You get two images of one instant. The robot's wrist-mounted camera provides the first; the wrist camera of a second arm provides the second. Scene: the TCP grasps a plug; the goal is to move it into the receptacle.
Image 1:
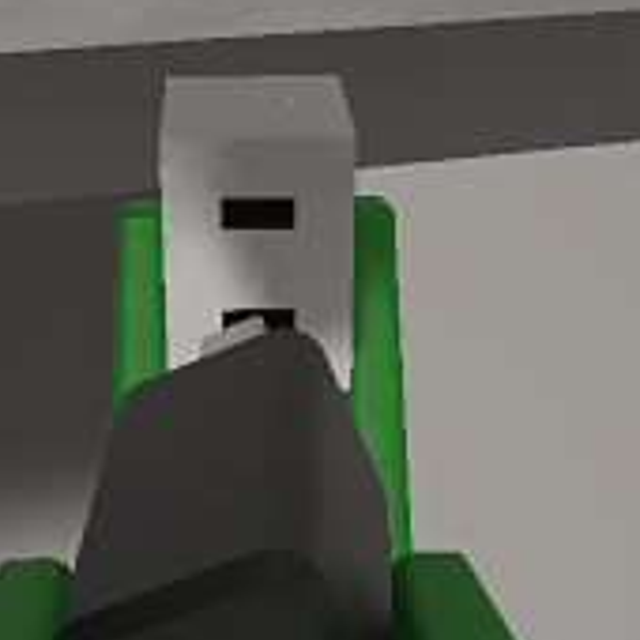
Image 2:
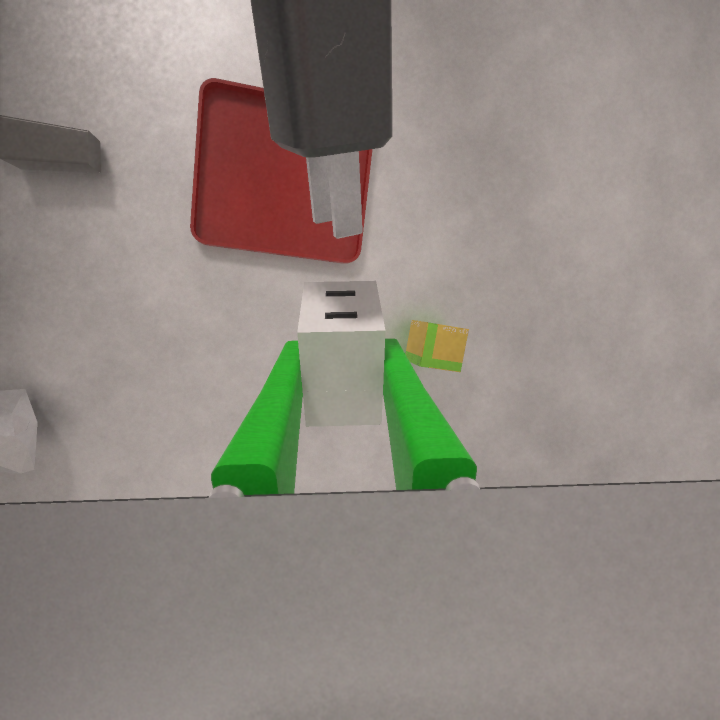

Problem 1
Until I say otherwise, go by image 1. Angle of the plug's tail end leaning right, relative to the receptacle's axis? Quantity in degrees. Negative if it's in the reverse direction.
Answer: -3.1
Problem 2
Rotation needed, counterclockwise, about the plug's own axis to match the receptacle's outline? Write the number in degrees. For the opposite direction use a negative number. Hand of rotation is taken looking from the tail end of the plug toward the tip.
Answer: -22.9
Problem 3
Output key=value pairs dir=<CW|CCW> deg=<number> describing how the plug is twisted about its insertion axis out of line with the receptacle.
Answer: dir=CCW deg=22.9
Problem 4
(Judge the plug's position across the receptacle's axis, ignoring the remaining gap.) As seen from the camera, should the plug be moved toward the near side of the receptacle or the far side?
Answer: near
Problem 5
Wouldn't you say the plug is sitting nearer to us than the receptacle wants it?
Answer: No
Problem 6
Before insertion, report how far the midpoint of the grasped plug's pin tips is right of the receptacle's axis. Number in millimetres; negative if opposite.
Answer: -0.7
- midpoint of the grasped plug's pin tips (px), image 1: (259, 386)
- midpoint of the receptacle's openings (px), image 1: (258, 269)
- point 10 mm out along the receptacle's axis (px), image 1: (260, 299)
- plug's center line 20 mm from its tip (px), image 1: (252, 468)
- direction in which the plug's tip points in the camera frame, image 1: [0.04, -0.51, 0.86]
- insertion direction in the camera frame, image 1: [-0.01, -0.51, 0.86]
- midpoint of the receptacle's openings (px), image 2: (340, 303)
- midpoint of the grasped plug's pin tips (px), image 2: (336, 228)
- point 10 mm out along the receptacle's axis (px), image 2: (339, 268)
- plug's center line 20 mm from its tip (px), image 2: (329, 131)
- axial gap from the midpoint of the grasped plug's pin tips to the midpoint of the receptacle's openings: 22.0 mm
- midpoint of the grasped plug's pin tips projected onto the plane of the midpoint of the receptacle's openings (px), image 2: (339, 312)
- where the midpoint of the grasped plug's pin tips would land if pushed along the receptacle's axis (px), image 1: (254, 313)
